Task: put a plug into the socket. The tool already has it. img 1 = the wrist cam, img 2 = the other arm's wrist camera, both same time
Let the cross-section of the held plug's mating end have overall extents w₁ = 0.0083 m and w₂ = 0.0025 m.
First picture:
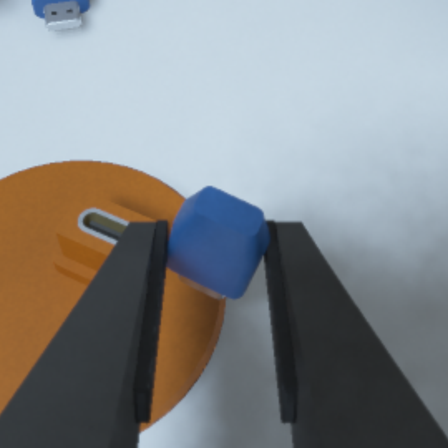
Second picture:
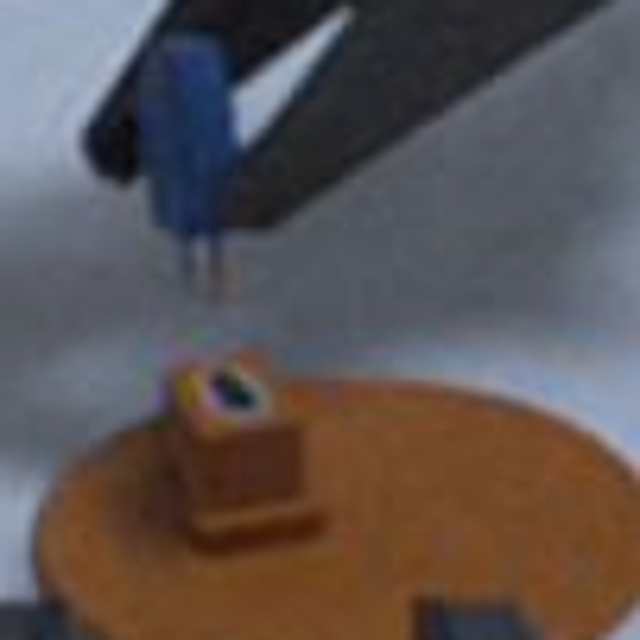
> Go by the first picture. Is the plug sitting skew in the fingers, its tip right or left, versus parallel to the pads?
Left

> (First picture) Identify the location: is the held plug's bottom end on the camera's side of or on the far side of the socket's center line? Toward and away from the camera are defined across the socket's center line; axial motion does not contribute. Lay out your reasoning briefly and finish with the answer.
The first picture: tip at (202, 284), socket at (106, 226)
The second picture: tip at (205, 297), socket at (231, 391)
Let g be the gap along the axis, d the offset away from the first picture's camera, and s the offset to the right in the first picture
s ≈ 14.4 mm
In the first picture it looks -12.5 mm out along the axis: 0.54 g + 0.84 d - 0.09 s = -12.5
In the second picture it looks 9.4 mm out along the axis: 0.9 g - 0.33 d + 0.28 s = 9.4
Solving: g = 0.9 mm, d = -13.9 mm
Answer: Camera's side

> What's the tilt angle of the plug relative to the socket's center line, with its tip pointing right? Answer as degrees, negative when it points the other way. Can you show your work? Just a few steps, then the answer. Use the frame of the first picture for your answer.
Tip at (202, 284)
20 mm back along its center line: (222, 228)
If it were straight, that would be at (200, 218)
The difference has a component of 20.6 px right
At about 7.11 px/mm, that's 20.6 / 7.11 = 2.9 mm
Its rear end leans asin(2.9 / 20) = 8° that way, so its tip points left
Answer: -8

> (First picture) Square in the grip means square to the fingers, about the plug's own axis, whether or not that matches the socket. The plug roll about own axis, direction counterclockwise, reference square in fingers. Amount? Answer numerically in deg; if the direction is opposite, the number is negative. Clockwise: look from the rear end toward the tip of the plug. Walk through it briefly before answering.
Across its tip, its midline runs from (179, 273) to (225, 295)
Square in the fingers, that would run from (176, 283) to (227, 286)
So it's rolled about 24° clockwise
Answer: -24

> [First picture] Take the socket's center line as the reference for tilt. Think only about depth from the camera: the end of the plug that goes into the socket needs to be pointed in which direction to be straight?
Toward the camera

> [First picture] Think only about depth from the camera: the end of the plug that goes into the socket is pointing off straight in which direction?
Away from the camera

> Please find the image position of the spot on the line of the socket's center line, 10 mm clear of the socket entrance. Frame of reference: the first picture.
(99, 194)

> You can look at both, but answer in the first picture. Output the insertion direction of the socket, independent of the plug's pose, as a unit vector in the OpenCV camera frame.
[0.00, 0.61, 0.79]

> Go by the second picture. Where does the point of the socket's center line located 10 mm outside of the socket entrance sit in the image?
(226, 289)

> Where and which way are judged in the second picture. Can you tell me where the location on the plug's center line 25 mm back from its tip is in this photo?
(179, 45)

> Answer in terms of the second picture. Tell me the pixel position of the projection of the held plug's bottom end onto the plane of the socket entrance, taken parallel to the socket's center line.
(205, 305)

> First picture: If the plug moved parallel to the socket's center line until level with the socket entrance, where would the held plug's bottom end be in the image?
(202, 287)
